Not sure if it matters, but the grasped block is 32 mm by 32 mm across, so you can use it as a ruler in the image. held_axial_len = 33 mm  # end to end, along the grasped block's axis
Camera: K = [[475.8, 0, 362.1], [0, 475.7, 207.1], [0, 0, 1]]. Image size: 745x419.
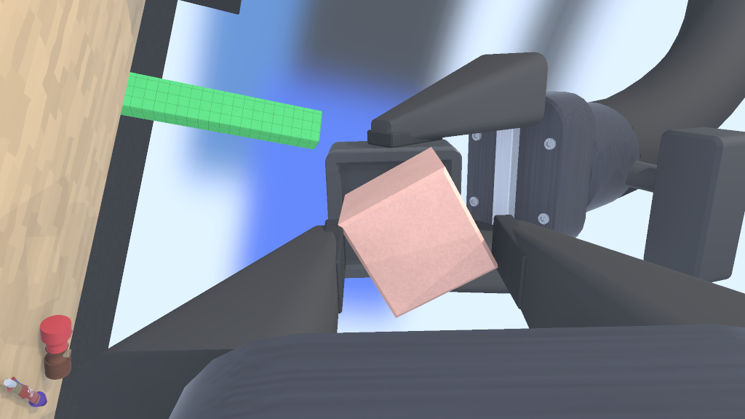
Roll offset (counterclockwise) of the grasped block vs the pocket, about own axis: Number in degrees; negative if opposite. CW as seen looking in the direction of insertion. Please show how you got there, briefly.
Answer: Across its leading end, its midline runs from (371, 232) to (451, 189)
Matched to the pocket, that would run from (365, 212) to (455, 210)
So it's rolled about 28° counterclockwise
Answer: 28
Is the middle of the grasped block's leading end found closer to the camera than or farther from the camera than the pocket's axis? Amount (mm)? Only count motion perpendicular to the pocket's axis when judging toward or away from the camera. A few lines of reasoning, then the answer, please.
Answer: Leading end at (410, 211), pocket at (394, 216)
Gap along the axis ≈ 8.6 mm
Pushed straight in, it lands at (408, 204)
Its miss has a component of 8.4 px closer to the camera
Scale that way ≈ 2.71 px/mm
Offset = 8.4 / 2.71 = 3.1 mm
Answer: Closer, 3.1 mm
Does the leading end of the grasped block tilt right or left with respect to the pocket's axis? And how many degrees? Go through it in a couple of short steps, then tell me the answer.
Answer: Leading end at (410, 211)
30 mm back along its center line: (418, 243)
If it were straight, that would be at (420, 243)
The difference has a component of 2.3 px left
At about 3.67 px/mm, that's 2.3 / 3.67 = 0.6 mm
Its tail end leans asin(0.6 / 30) = 1° that way, so its leading end points right
Answer: Right, 1°
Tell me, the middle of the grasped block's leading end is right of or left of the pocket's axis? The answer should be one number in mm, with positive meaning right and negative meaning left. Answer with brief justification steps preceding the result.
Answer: Leading end at (410, 211), pocket at (394, 216)
Gap along the axis ≈ 8.6 mm
Pushed straight in, it lands at (408, 204)
Its miss has a component of 17.0 px right
Scale that way ≈ 2.84 px/mm
Offset = 17.0 / 2.84 = 6.0 mm
Answer: 6.0
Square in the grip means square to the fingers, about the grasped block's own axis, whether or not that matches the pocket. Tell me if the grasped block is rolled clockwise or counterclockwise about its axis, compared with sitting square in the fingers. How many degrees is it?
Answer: Counterclockwise, 28°
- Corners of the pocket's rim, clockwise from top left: (339, 166), (447, 163), (445, 263), (343, 266)
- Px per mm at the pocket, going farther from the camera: 2.7
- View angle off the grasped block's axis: 17°
